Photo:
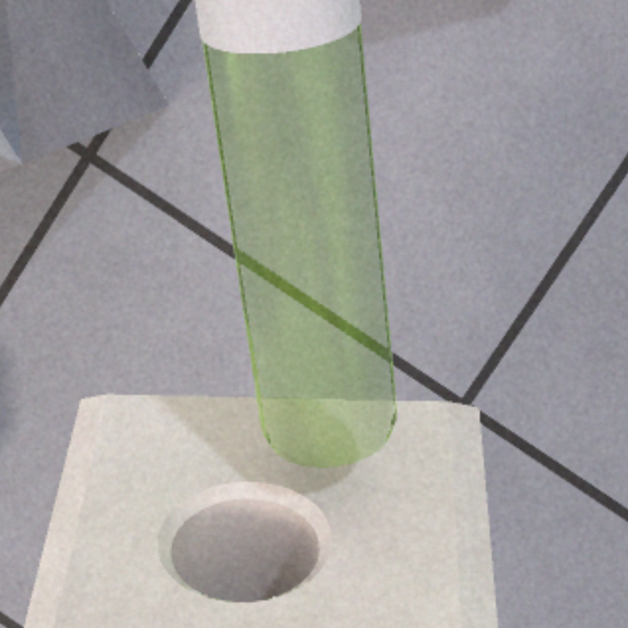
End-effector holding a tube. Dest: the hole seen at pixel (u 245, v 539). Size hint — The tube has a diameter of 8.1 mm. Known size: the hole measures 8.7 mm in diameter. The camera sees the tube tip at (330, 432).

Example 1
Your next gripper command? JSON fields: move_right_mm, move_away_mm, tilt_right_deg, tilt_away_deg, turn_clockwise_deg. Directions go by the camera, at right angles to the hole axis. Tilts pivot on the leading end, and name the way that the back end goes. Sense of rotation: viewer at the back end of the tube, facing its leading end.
{"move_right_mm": -5.1, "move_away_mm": -4.9, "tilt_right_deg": 6, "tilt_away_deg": -7, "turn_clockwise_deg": 0}
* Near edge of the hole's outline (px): (244, 593)
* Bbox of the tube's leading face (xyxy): [270, 399, 391, 467]
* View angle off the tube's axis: 57 deg
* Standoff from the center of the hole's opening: 4 mm
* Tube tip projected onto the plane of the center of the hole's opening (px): (330, 482)
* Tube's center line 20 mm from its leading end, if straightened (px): (334, 132)
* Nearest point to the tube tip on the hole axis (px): (243, 488)
